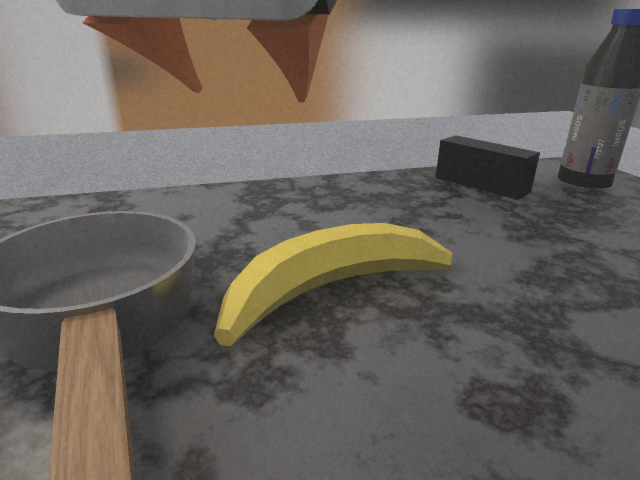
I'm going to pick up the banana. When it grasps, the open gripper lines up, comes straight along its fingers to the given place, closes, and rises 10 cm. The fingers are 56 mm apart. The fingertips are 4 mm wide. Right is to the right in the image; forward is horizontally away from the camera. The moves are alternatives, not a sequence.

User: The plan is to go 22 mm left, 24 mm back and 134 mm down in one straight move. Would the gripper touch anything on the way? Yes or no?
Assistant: Yes

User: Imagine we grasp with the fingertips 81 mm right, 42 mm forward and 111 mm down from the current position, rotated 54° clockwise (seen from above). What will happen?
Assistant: It's held firmly, and lifts cleanly.

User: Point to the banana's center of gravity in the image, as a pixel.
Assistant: (330, 263)

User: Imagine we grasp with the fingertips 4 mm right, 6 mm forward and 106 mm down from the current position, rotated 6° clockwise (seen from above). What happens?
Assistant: A finger hits the pan on the way in.

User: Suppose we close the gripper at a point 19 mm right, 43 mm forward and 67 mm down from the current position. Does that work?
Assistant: No.

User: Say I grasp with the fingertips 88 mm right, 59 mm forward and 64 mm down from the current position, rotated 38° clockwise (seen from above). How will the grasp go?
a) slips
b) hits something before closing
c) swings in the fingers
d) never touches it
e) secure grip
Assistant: d

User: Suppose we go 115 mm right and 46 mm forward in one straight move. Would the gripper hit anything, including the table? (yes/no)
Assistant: no

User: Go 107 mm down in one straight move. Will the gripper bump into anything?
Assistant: Yes
